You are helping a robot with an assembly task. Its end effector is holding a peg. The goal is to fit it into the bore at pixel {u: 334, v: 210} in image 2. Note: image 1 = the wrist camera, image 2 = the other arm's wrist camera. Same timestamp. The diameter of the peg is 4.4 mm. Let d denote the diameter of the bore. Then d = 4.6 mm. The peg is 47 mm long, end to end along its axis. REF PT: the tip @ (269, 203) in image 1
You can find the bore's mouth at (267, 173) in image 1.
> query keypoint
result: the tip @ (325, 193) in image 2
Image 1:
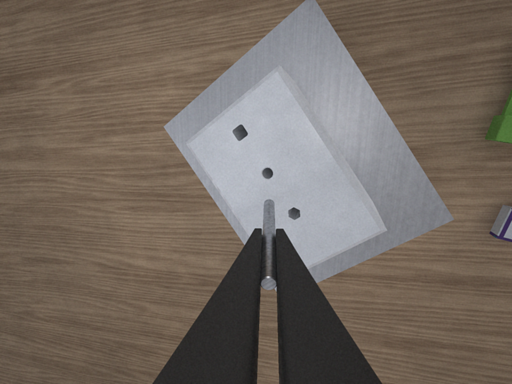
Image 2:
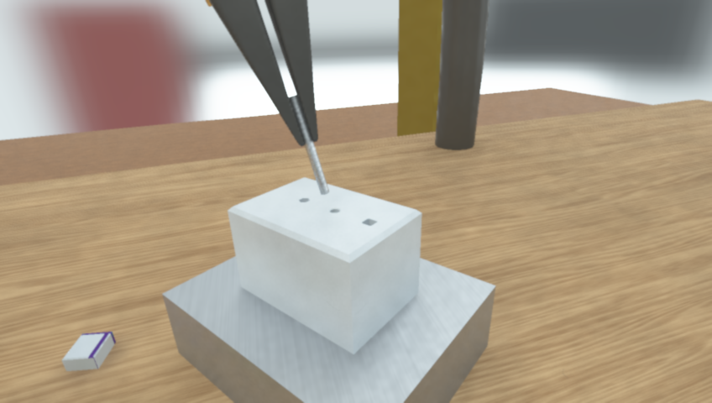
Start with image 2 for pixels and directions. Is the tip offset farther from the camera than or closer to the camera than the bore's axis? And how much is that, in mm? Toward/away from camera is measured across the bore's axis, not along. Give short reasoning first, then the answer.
Image 2: tip at (325, 193), bore at (334, 210)
Image 1: tip at (269, 203), bore at (267, 173)
Let g be the gap along the axis, d the offset away from image 2's camera, and s the offset to the right in image 2
s ≈ -3.9 mm
In image 2 it looks 8.5 mm out along the axis: 0.9 g + 0.43 d + 0.01 s = 8.5
In image 1 it looks 10.5 mm across the axis (down is positive): 0.68 d - 0.73 s = 10.5
Solving: g = 4.1 mm, d = 11.3 mm
=> farther, 11.3 mm
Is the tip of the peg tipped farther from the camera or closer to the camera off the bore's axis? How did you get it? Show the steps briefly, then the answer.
If it were straight, the peg would be seen about 67° from end-on
It's seen about 75° from end-on
Its tail end leans 75 - 67 = 8° farther from the camera, so its tip points closer to the camera
=> closer
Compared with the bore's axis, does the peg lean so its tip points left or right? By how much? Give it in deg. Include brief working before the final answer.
Tip at (325, 193)
30 mm back along its center line: (305, 133)
If it were straight, that would be at (321, 131)
The difference has a component of 16.2 px left
At about 2.22 px/mm, that's 16.2 / 2.22 = 7.3 mm
Its tail end leans asin(7.3 / 30) = 14° that way, so its tip points right
=> right, 14 deg
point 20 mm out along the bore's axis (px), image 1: (254, 182)
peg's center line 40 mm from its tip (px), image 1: (268, 265)
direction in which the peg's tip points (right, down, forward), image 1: [0.04, -0.40, 0.92]
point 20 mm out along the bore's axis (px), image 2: (332, 169)
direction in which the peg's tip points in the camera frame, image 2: [0.28, 0.91, 0.30]
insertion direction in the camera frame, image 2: [0.03, 0.91, 0.41]
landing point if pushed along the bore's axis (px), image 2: (325, 201)
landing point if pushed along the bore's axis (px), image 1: (271, 201)
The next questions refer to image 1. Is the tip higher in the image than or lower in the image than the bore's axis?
lower
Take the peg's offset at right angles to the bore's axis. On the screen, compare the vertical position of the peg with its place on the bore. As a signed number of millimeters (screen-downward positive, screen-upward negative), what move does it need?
-11.7 mm
